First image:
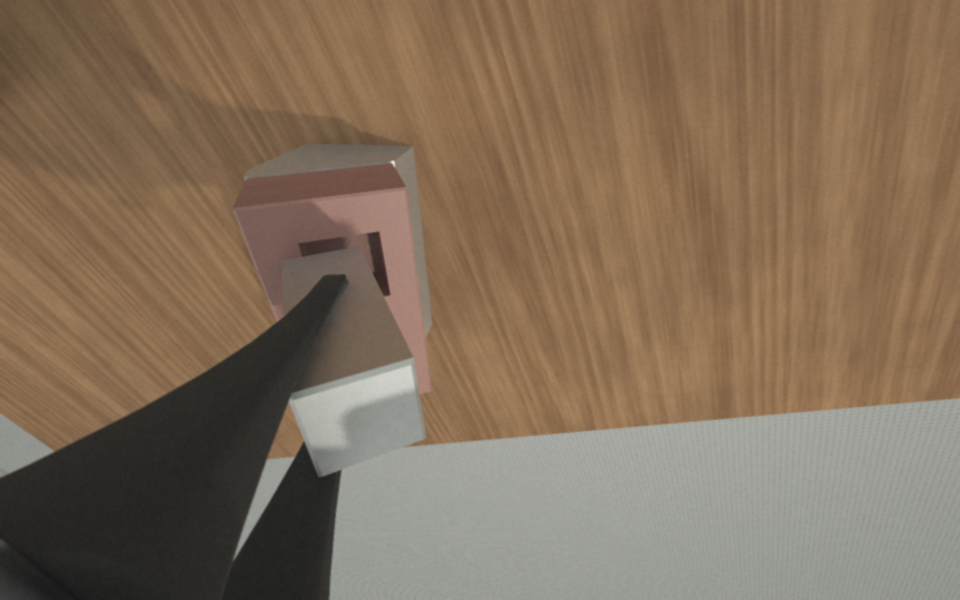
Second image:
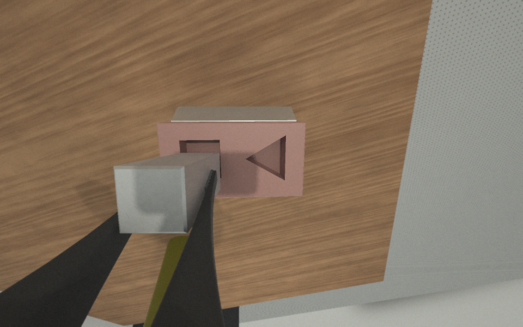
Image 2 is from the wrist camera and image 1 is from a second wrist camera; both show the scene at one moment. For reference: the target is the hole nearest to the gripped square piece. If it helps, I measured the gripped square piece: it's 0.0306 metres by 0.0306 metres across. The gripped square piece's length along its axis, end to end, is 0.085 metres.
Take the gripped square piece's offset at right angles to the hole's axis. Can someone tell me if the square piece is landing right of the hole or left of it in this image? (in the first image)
It's landing left of it.
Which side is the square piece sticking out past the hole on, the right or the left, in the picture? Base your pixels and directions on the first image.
left
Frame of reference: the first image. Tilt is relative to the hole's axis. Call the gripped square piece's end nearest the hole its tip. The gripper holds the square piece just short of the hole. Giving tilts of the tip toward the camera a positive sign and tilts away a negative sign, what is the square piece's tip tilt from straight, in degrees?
-4°
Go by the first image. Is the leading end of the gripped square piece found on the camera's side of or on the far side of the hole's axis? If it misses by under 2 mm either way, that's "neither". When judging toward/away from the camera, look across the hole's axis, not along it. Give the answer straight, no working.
far side
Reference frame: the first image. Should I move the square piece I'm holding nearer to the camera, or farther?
I should move it nearer.
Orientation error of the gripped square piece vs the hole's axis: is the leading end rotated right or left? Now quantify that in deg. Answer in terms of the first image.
5° left
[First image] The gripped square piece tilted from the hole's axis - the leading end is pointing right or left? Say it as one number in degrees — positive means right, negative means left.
-5
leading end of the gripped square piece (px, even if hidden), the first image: (329, 284)
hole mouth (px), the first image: (347, 271)
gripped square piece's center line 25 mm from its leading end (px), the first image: (337, 312)
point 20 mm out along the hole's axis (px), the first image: (350, 294)
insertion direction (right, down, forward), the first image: [-0.31, -0.54, 0.78]
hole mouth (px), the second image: (200, 159)
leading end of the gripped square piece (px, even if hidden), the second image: (201, 171)
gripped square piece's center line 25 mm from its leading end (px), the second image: (192, 176)
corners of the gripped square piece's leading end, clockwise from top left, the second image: (184, 154), (218, 154), (219, 187), (185, 187)
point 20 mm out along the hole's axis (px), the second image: (195, 164)
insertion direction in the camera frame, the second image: [-0.06, -0.23, 0.97]
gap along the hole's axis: 6.5 mm
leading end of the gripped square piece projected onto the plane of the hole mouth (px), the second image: (203, 169)
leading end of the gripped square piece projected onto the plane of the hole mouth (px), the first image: (329, 277)
